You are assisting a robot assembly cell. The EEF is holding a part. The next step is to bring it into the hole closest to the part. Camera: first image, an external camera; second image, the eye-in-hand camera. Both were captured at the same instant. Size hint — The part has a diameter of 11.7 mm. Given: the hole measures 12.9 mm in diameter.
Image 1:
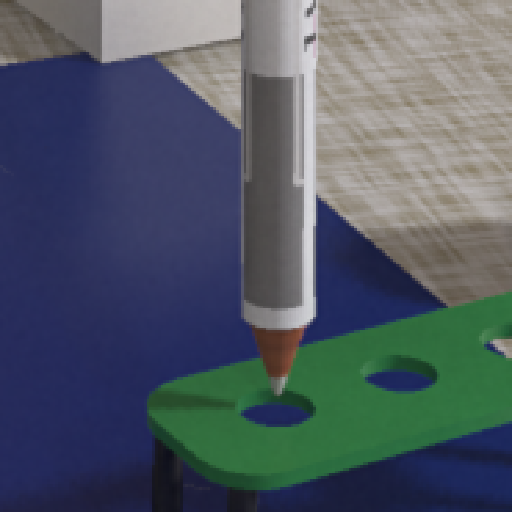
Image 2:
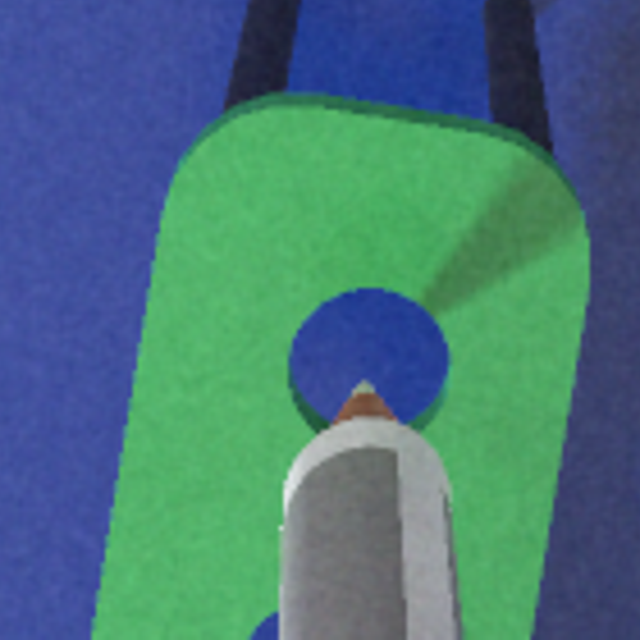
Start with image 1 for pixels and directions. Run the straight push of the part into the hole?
Yes. It's lined up and straight, so push it straight in.
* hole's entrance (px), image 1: (275, 407)
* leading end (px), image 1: (277, 392)
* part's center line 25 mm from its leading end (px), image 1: (277, 253)
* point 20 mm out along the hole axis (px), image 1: (279, 299)
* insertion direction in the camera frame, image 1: [0.01, 0.93, 0.36]
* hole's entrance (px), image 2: (369, 369)
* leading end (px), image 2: (363, 389)
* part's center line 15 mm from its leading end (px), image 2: (367, 506)
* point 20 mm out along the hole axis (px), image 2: (362, 525)
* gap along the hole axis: 2.9 mm
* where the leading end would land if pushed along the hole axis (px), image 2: (364, 369)
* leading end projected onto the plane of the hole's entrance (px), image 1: (276, 408)
